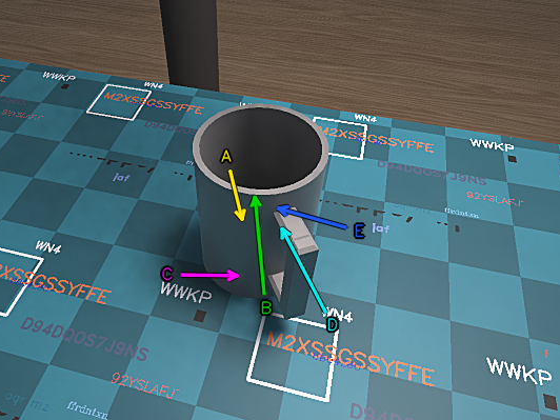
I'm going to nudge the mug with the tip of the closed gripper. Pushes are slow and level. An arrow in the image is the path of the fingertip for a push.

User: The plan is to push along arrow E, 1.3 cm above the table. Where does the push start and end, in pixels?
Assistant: From (345, 227) to (278, 208)

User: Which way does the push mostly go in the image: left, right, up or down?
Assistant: left

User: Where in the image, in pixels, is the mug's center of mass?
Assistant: (260, 219)

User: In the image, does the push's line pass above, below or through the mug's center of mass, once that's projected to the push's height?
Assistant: Above it

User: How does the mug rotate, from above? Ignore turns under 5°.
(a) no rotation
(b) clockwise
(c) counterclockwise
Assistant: c
